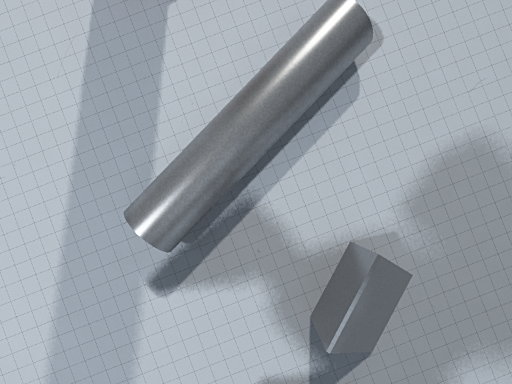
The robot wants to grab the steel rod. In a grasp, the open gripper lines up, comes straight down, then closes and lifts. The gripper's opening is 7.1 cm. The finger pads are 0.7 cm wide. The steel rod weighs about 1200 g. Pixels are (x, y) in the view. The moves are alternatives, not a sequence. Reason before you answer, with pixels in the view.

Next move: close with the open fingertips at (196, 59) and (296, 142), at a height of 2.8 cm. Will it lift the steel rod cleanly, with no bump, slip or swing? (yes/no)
Way in: clear.
The fingers overlap it by 0.7 cm from their tips.
They meet a corner or a slope.
That's too steep for friction to hold.
Answer: no

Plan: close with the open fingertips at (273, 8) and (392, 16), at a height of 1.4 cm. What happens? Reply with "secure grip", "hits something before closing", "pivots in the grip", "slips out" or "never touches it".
Way in: clear.
The fingers overlap it by 1.9 cm from their tips.
They meet a corner or a slope.
That's too steep for friction to hold.
Answer: slips out
